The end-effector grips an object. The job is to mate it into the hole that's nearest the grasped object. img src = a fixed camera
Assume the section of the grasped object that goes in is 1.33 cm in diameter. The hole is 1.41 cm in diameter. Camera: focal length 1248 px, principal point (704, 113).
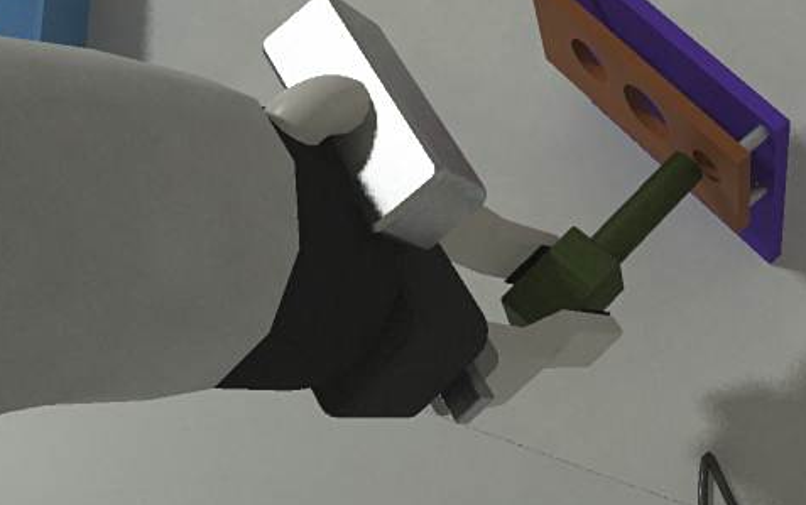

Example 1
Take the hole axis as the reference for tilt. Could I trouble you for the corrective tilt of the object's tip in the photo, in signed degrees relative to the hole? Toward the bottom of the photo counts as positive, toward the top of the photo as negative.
+6°
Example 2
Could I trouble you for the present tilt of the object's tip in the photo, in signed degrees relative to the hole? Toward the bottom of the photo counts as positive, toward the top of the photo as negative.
-6°
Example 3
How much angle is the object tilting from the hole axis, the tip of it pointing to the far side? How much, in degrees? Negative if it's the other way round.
3
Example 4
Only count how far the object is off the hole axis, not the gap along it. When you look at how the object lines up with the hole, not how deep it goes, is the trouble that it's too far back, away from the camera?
Yes
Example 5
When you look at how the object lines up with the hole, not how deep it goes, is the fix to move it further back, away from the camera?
No
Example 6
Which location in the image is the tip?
(688, 165)
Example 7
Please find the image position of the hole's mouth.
(706, 165)
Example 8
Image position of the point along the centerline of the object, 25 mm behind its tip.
(640, 214)
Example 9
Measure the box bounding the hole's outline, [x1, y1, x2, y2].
[692, 149, 720, 182]
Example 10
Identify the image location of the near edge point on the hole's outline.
(711, 161)
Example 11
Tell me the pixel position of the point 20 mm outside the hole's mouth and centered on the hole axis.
(663, 201)
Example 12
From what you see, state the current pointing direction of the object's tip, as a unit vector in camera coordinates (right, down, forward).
[0.64, -0.65, 0.41]
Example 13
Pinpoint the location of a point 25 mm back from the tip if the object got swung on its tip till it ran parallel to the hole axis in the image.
(634, 209)
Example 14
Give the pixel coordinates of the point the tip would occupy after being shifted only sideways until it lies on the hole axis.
(698, 172)
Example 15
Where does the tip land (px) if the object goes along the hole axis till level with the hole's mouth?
(695, 159)
